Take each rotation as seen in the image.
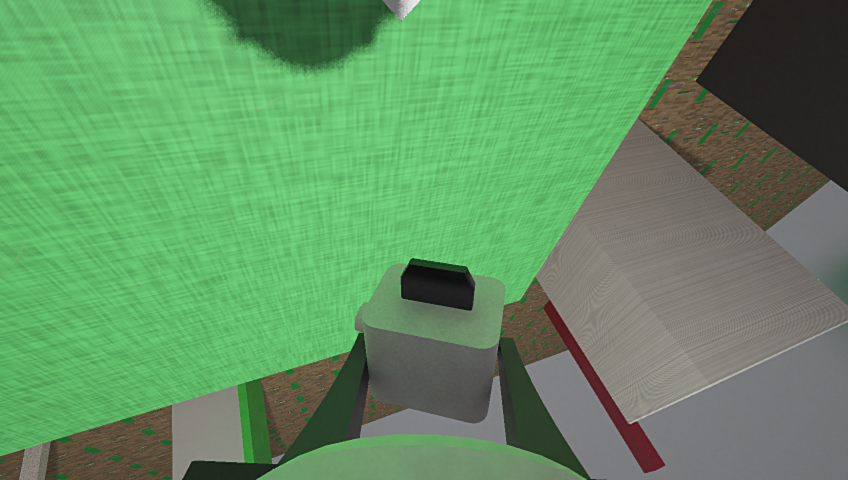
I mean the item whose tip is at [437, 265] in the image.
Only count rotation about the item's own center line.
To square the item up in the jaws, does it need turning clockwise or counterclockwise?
counterclockwise
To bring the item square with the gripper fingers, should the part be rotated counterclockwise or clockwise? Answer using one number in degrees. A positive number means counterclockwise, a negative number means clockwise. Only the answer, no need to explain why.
12
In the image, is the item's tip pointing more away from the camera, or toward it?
toward
